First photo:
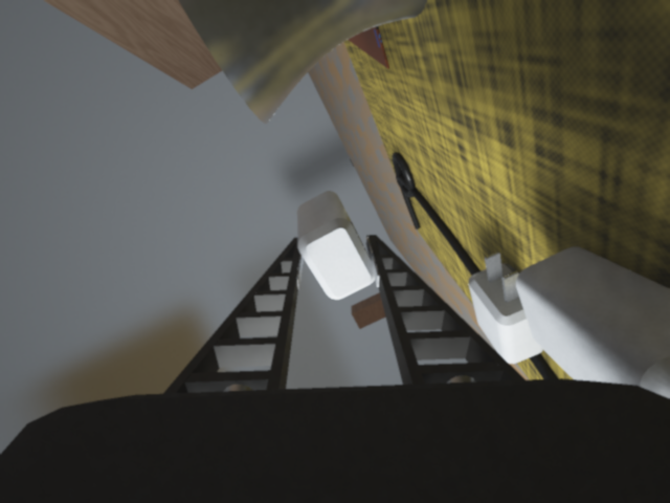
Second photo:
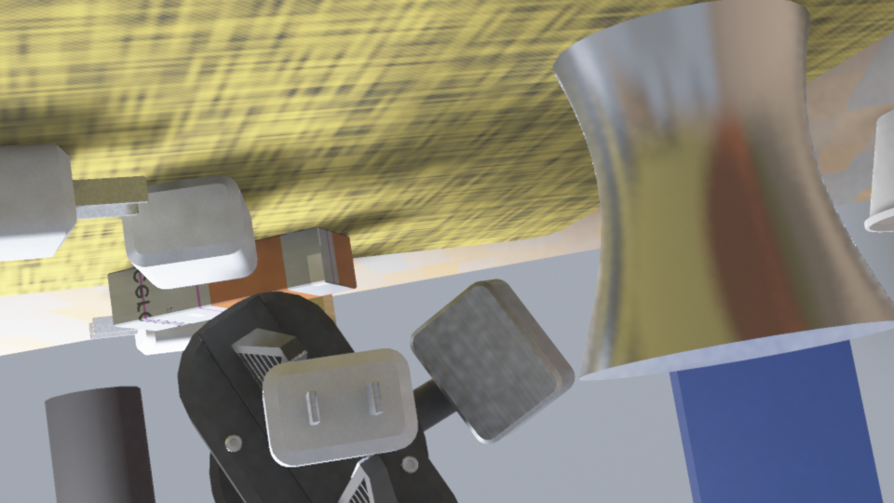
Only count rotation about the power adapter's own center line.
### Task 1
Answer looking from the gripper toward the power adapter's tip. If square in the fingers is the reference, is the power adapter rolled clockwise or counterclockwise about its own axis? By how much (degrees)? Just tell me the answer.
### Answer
26 degrees counterclockwise

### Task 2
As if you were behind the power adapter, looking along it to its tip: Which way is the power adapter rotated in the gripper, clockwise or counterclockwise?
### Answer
counterclockwise
